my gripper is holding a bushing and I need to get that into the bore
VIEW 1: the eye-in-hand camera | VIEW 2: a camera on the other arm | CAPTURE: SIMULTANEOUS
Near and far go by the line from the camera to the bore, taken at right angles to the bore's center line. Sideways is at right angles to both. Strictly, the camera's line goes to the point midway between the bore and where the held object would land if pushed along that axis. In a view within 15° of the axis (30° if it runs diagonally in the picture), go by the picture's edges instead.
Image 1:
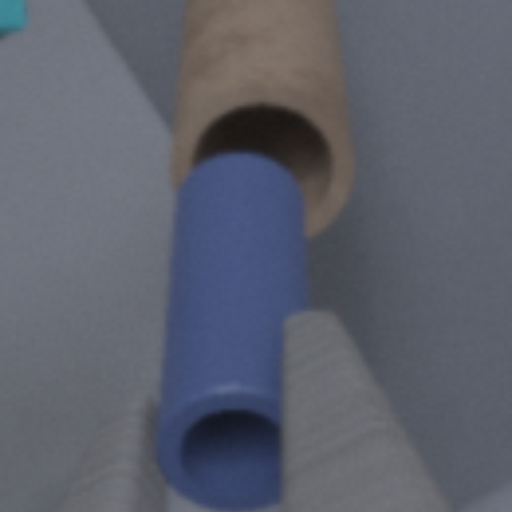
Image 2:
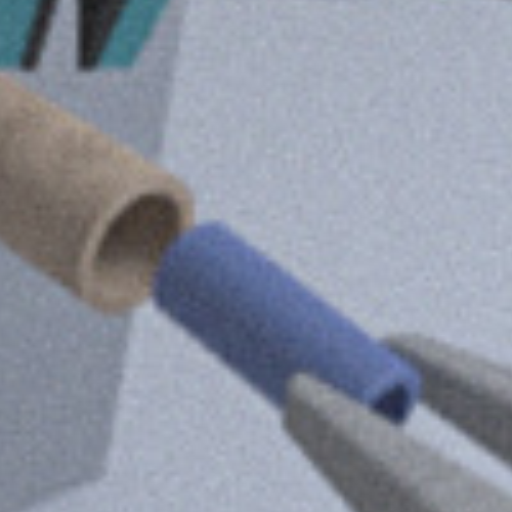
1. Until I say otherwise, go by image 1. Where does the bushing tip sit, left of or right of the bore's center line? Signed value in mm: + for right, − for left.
-2.1
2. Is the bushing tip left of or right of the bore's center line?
left
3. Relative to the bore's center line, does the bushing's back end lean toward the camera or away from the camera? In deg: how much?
away, 4.2 degrees
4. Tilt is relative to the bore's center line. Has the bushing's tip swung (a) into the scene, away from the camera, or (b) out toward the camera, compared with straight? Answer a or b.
b
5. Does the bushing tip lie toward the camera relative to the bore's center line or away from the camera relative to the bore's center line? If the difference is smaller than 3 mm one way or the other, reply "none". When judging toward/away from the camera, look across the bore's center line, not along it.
none
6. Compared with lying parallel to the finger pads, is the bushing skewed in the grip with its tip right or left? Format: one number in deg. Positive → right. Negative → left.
2.7
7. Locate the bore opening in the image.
[262, 167]
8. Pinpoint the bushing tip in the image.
[239, 209]
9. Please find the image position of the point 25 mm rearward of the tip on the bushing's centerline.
[235, 421]
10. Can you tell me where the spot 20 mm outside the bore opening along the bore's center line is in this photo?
[263, 297]
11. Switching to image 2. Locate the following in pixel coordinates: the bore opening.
[138, 245]
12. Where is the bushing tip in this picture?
[193, 268]
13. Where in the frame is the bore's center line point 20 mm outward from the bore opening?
[268, 332]
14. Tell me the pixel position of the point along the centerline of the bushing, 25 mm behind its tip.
[359, 401]
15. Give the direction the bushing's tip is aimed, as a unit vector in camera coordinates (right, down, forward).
[-0.53, -0.51, 0.68]
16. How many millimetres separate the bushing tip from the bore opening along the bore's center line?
9.3 mm
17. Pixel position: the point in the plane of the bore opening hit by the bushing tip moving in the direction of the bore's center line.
[134, 230]
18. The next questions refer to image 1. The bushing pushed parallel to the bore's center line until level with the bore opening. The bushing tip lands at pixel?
[240, 154]
